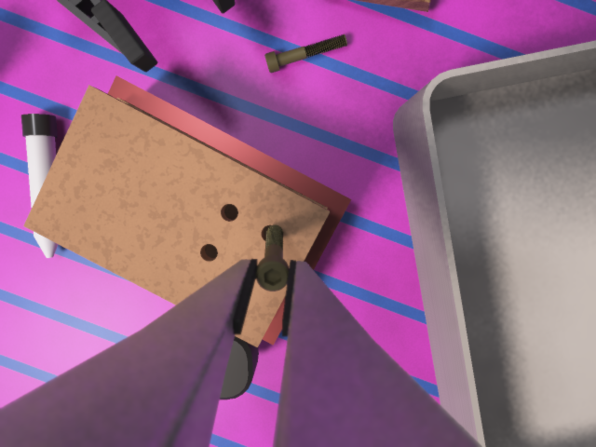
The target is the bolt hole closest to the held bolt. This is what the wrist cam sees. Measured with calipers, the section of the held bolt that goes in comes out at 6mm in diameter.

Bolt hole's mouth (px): (270, 233)
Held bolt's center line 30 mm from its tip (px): (273, 264)
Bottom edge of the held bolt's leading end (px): (275, 239)

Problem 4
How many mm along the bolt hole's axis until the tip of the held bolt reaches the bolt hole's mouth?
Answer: Hard to tell when looking along the axis: probably 0 to 8 mm. A side view would settle it.
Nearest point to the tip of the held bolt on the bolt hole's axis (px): (269, 234)
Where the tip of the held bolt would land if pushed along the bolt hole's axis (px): (275, 232)

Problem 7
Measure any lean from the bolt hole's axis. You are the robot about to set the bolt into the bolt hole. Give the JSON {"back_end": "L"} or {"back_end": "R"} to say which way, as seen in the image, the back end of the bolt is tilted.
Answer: {"back_end": "R"}

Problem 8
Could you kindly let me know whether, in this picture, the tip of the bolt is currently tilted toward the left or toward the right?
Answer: The tip is tilted toward the left.

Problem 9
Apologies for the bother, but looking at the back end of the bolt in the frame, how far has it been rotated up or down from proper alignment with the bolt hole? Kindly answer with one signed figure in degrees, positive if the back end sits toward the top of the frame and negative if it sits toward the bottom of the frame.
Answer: -13°

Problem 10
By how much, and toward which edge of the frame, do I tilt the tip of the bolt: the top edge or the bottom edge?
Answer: 13° toward the bottom edge

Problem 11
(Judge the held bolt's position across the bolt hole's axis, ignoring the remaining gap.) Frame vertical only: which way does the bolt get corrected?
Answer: Toward the bottom

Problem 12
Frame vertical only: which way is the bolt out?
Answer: Toward the top
